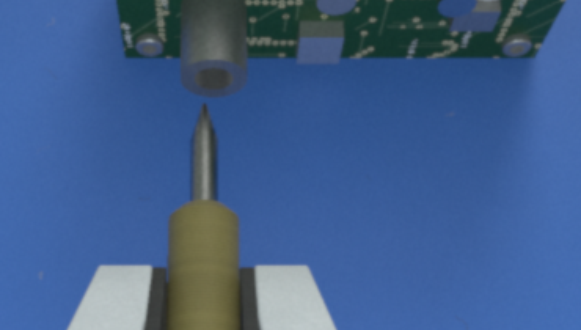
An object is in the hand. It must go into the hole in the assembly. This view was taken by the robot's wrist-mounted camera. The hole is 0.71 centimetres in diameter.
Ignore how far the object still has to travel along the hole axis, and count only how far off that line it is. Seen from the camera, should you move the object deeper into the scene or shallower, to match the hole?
Shallower
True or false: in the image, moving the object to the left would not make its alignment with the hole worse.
False
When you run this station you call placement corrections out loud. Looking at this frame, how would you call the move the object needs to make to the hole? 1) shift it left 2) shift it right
2
